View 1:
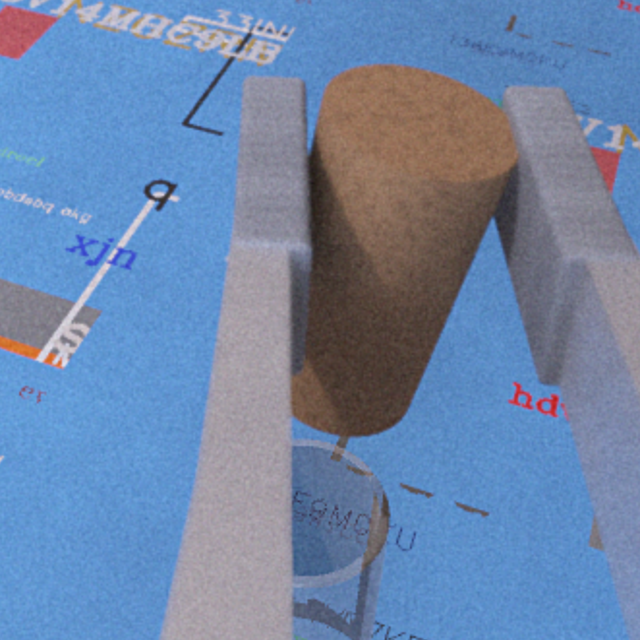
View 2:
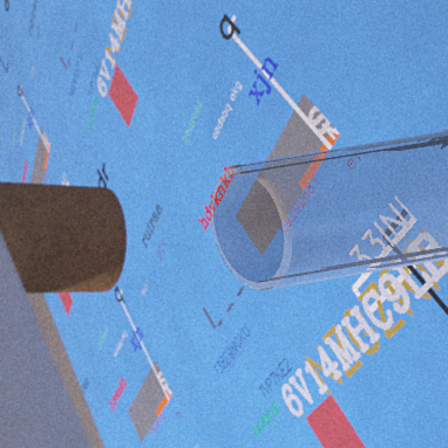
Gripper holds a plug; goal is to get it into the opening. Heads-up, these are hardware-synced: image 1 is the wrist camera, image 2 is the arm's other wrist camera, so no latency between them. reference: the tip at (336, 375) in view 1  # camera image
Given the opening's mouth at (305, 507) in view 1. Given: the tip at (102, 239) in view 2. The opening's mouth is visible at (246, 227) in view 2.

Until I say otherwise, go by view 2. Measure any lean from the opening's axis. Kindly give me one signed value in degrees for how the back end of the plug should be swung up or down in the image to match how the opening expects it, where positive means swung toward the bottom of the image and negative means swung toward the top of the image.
+10°
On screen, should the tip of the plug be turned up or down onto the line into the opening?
up
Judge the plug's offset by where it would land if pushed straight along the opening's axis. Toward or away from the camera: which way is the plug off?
Toward the camera
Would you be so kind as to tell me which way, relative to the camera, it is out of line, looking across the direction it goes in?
Toward the camera
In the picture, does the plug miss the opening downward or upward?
It misses upward in the picture.
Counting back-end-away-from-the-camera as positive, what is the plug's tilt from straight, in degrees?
-3 degrees
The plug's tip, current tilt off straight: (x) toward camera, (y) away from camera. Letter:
y
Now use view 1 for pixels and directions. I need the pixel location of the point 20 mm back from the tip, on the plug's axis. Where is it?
(375, 260)
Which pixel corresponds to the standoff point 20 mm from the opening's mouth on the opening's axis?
(312, 419)
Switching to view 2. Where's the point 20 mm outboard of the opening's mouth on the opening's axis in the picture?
(146, 243)
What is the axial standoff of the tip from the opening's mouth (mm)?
29
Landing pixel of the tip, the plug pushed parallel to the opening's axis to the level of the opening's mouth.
(248, 215)
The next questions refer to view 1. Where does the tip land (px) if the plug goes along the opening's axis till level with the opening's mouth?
(324, 507)
